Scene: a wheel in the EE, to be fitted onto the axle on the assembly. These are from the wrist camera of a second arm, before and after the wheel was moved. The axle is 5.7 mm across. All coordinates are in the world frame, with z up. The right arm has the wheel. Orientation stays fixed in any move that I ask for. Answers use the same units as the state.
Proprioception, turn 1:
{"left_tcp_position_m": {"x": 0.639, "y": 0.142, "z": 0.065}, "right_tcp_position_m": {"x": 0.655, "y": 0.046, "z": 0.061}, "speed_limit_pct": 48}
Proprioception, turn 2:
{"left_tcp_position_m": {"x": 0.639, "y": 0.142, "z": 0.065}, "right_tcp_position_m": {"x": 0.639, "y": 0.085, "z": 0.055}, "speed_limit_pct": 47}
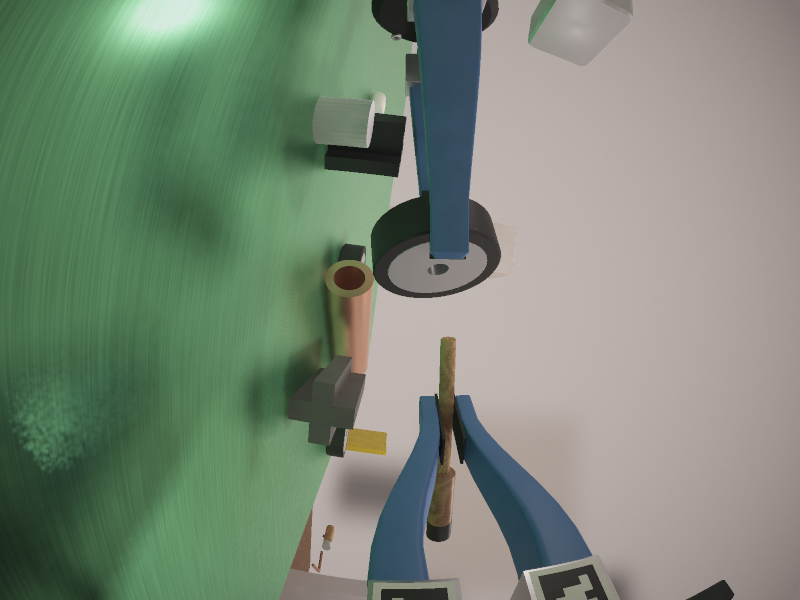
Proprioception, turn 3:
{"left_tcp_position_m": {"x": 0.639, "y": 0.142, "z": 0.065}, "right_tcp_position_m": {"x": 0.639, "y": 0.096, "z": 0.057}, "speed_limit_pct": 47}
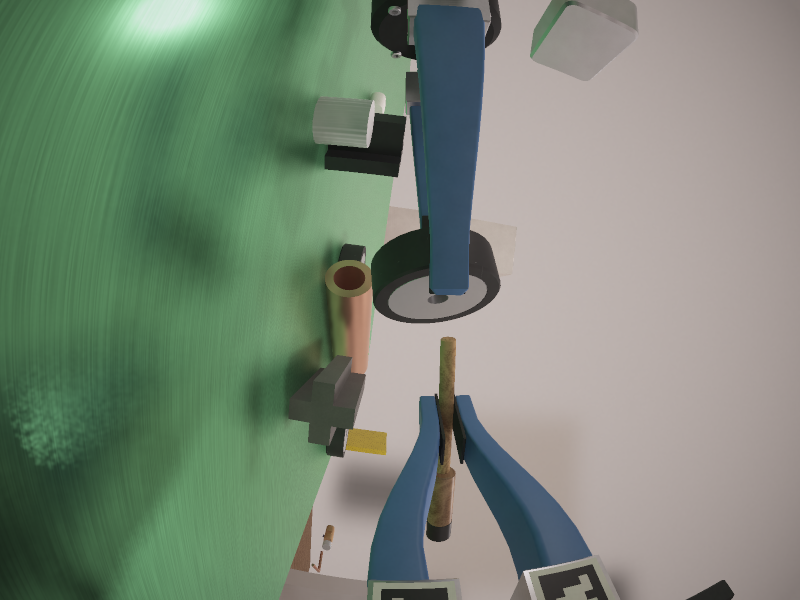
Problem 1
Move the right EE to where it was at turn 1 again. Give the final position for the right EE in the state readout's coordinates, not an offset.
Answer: {"x": 0.655, "y": 0.046, "z": 0.061}

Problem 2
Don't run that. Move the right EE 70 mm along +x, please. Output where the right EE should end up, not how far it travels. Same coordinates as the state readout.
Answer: {"x": 0.709, "y": 0.096, "z": 0.057}
